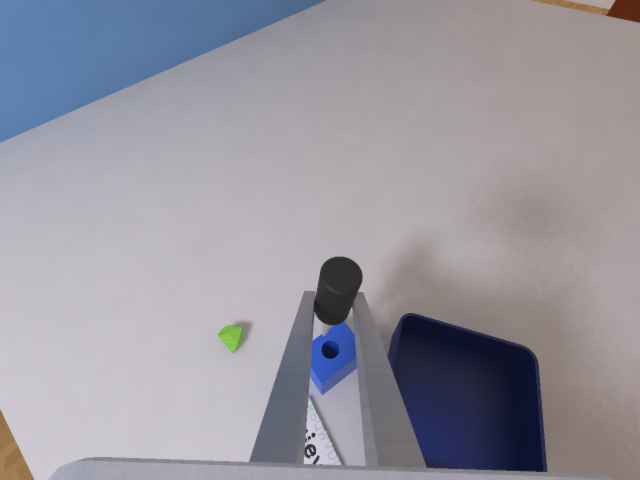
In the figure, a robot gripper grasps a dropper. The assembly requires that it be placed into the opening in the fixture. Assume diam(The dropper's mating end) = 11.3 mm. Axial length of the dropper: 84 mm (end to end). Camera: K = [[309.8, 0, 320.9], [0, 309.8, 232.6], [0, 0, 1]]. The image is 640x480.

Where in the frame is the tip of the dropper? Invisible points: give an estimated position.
x=324, y=334
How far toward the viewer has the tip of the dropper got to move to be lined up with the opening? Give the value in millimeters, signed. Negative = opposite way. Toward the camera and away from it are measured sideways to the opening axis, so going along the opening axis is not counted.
-1.1
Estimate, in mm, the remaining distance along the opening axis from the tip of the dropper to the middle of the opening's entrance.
Unclear from this far: probably 18 to 44 mm. A closer look would settle it.
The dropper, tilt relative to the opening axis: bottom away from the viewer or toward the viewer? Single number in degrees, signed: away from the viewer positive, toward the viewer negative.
0
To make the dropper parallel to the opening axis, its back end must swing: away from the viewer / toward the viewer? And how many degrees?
0°
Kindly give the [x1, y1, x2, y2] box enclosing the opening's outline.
[321, 340, 339, 358]
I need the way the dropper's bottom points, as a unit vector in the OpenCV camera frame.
[-0.09, 0.59, 0.80]
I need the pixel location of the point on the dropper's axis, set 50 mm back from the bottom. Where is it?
x=332, y=304
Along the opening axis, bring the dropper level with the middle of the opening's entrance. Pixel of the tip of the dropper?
x=324, y=350
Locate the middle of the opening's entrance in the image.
x=330, y=349
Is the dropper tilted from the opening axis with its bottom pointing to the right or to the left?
left
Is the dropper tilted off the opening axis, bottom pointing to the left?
yes
